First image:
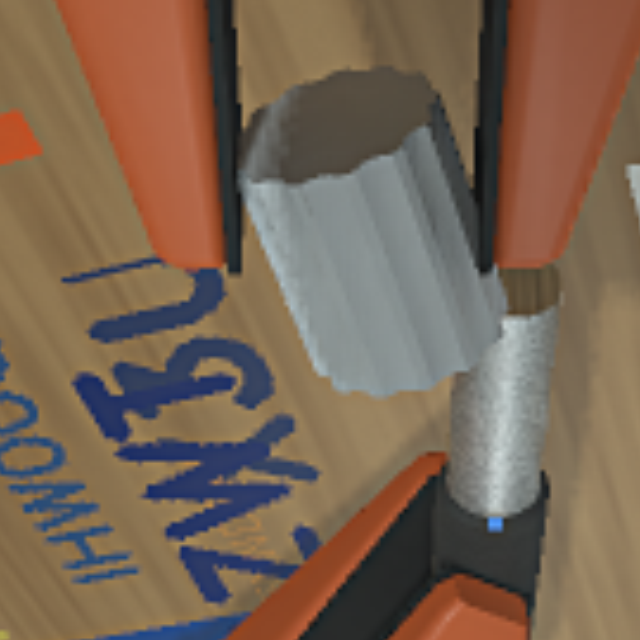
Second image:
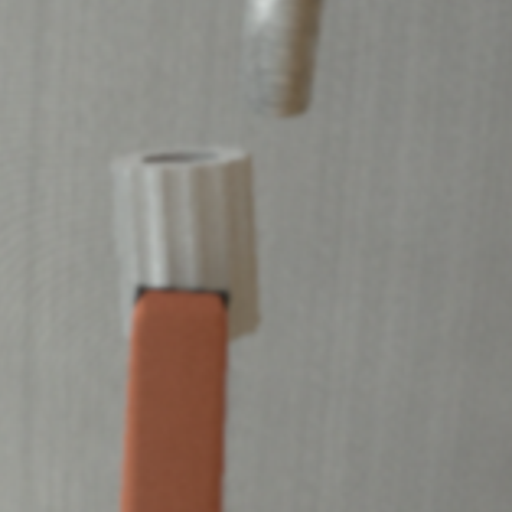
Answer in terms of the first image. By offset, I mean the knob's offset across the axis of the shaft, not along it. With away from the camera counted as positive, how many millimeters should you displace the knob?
9.6 mm
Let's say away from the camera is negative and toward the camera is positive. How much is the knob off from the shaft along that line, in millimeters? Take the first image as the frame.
+9.6 mm
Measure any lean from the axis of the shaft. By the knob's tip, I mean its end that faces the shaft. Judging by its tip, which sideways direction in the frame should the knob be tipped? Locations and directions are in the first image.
Left
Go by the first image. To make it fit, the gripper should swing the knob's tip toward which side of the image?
Left
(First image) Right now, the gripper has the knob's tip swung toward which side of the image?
Right
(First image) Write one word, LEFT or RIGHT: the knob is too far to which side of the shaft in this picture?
LEFT
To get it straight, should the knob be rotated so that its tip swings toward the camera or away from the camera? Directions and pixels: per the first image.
Away from the camera
